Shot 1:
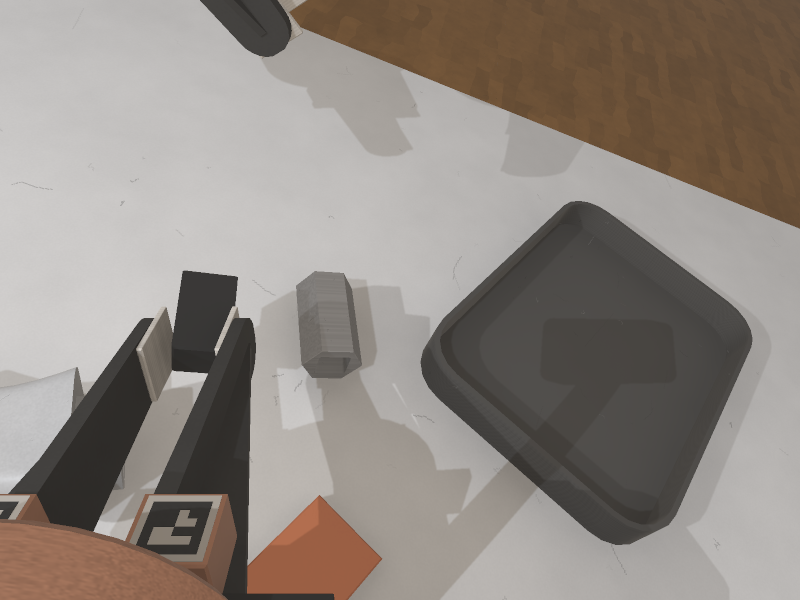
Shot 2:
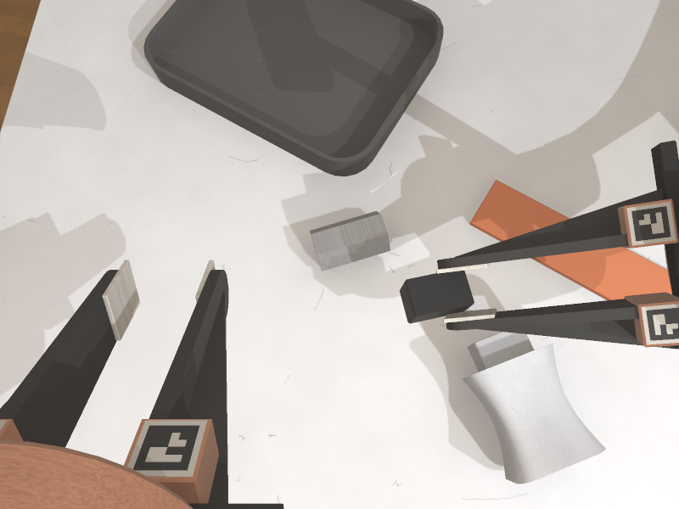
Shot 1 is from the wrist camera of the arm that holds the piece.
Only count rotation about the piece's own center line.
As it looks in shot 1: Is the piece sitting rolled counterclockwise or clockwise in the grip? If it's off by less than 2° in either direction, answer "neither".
clockwise
